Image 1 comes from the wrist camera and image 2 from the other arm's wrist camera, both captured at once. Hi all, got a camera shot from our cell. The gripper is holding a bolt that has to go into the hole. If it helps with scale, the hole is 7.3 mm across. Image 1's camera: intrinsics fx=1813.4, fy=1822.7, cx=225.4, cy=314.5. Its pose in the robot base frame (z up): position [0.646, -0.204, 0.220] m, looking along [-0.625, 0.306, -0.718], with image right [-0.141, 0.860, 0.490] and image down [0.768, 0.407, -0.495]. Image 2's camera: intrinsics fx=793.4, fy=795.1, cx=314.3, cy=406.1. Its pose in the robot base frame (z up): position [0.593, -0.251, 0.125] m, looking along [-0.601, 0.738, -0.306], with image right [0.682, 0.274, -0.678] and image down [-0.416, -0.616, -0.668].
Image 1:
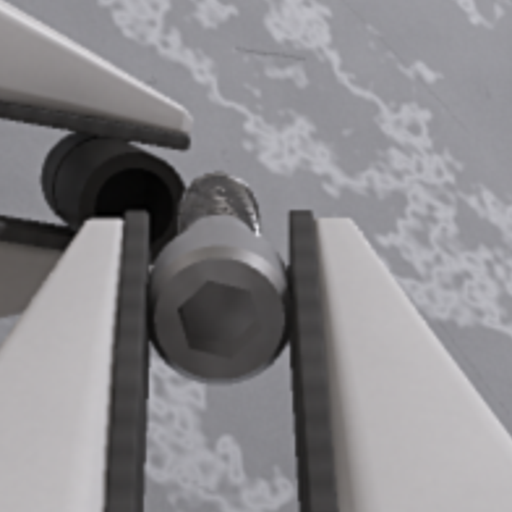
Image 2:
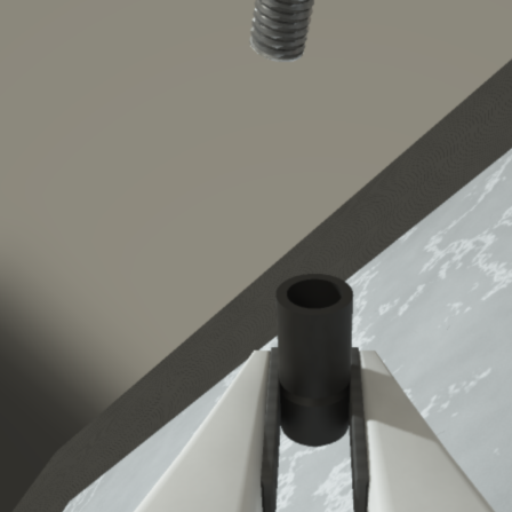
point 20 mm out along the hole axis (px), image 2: [314, 143]
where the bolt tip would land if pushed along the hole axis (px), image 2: [284, 296]
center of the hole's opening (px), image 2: [314, 293]
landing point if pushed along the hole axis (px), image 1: [135, 164]
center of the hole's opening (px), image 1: [134, 208]
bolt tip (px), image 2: [276, 47]
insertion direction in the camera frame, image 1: [-0.25, -0.19, 0.95]
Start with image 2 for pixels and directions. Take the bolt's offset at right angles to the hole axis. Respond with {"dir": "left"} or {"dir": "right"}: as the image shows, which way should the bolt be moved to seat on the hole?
{"dir": "right"}
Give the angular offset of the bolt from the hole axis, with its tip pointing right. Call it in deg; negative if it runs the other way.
-12
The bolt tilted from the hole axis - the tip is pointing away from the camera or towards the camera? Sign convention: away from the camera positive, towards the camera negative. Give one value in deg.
+12
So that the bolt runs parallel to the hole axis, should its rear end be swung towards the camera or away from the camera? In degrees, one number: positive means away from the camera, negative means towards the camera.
+12
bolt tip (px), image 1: [218, 209]
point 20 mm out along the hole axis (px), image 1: [184, 241]
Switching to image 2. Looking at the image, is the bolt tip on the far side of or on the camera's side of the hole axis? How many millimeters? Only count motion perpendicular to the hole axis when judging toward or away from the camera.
camera's side, 0.6 mm
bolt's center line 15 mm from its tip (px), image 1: [219, 277]
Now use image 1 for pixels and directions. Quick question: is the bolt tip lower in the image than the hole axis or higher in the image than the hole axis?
higher
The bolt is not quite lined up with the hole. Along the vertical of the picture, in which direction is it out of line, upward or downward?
Upward
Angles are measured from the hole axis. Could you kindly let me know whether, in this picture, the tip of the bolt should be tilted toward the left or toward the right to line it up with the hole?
The tip should be tilted toward the left.
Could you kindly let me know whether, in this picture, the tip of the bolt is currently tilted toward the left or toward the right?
The tip is tilted toward the right.
